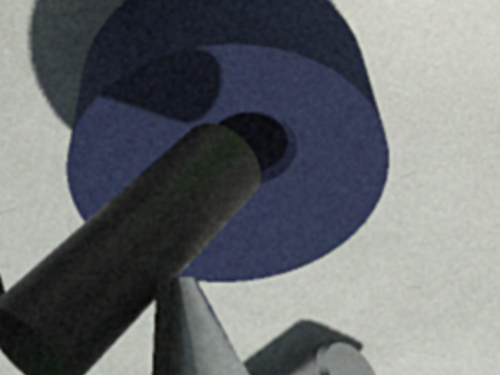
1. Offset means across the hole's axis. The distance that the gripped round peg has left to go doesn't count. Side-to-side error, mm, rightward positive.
-4.5 mm
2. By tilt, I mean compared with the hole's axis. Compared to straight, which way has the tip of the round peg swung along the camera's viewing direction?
Away from the camera
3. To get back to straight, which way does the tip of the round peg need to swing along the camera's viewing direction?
Toward the camera
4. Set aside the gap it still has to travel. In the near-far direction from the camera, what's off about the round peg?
It's too near the camera.
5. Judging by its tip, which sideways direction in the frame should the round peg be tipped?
Left
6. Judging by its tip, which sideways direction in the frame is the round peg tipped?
Right
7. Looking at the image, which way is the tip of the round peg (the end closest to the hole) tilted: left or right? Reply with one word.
right
